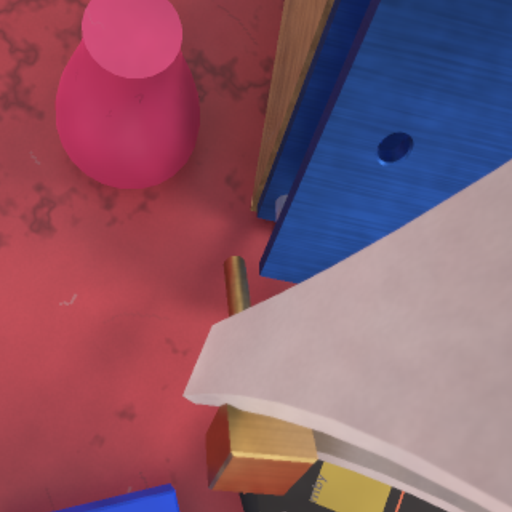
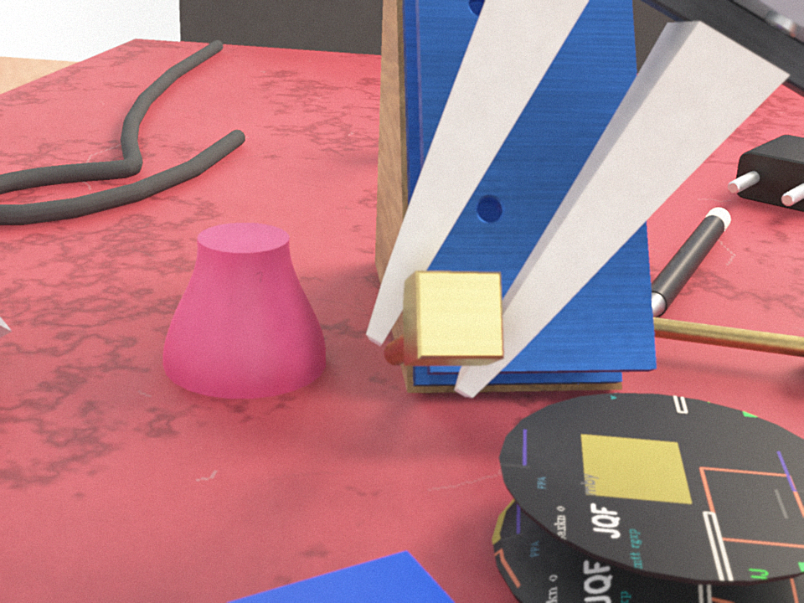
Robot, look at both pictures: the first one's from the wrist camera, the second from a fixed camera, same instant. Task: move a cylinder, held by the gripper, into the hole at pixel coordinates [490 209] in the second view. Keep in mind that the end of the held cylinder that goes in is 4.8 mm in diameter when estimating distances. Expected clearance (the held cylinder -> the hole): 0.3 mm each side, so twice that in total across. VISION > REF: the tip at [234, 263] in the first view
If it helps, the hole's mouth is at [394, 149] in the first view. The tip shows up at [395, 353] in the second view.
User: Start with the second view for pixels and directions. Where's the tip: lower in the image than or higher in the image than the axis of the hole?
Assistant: lower
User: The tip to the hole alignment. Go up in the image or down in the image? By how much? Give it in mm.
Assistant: 30.7 mm up
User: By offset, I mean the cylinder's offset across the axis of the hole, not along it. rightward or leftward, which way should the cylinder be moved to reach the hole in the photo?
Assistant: rightward
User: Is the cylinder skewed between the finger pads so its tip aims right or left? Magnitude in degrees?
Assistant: 5° left
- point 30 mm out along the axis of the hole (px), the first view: [436, 255]
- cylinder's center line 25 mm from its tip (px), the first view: [244, 350]
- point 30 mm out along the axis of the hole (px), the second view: [521, 166]
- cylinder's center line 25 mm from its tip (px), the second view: [423, 336]
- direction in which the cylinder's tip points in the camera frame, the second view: [-0.20, 0.16, 0.97]
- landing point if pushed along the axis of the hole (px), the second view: [394, 355]
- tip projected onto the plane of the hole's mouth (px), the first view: [234, 258]
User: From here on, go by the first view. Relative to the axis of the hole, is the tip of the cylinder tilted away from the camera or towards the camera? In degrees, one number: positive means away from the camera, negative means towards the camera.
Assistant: -3
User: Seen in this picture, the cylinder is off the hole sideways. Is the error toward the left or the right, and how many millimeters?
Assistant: Toward the left, 33.0 mm
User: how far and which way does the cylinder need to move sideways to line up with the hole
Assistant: 33.0 mm right
